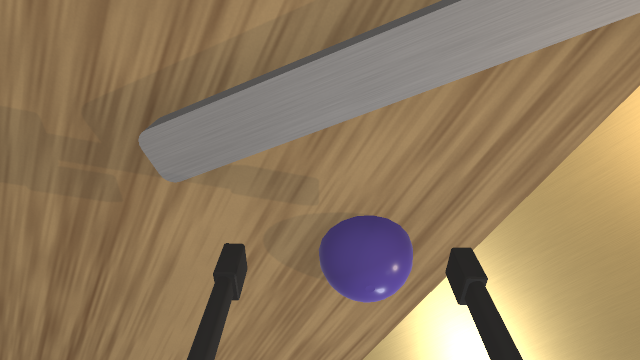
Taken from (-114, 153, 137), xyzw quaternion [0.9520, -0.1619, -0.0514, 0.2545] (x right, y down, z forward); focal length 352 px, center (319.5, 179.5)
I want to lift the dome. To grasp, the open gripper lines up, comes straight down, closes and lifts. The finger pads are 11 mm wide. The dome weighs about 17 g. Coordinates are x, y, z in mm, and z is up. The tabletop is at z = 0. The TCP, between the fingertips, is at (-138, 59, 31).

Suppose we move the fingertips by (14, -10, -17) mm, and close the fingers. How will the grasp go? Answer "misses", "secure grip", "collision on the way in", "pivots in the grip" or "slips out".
slips out
